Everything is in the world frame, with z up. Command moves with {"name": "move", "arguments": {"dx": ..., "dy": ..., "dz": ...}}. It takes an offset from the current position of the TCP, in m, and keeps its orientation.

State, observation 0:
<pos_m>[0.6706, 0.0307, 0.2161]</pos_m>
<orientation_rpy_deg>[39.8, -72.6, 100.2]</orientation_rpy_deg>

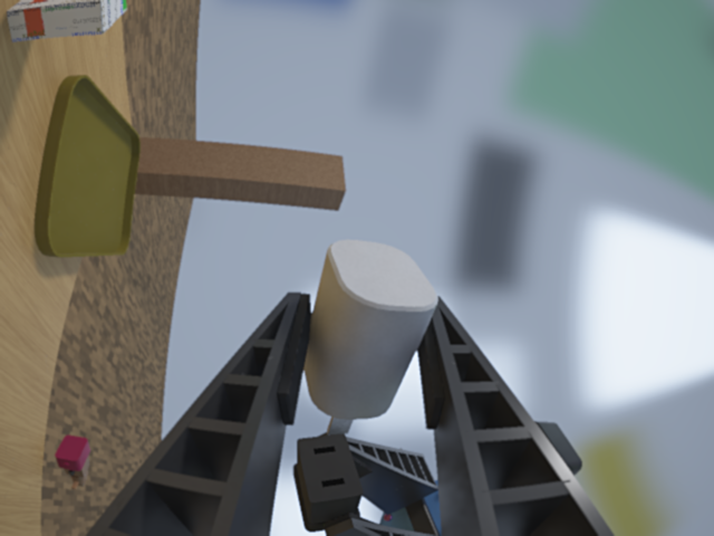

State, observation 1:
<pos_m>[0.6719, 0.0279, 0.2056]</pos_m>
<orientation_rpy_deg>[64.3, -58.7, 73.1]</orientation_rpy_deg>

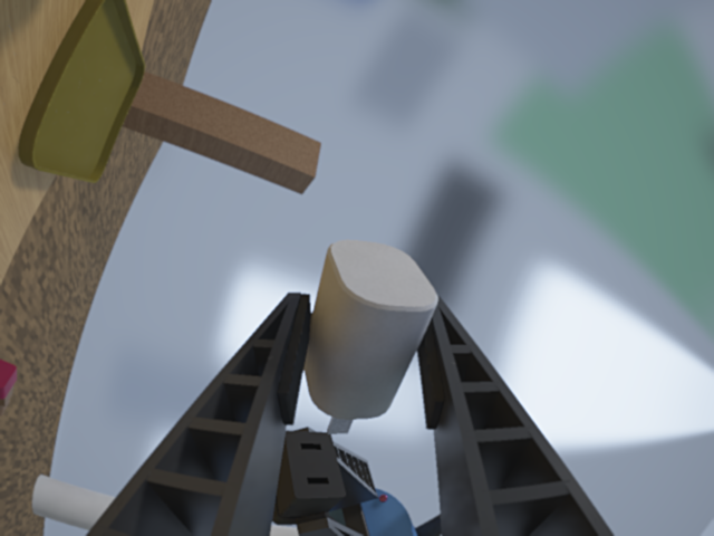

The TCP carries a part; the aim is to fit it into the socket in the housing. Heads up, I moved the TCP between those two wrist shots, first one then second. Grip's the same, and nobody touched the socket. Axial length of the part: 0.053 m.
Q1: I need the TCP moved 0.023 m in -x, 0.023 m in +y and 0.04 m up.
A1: {"name": "move", "arguments": {"dx": -0.0230, "dy": 0.0230, "dz": 0.0400}}
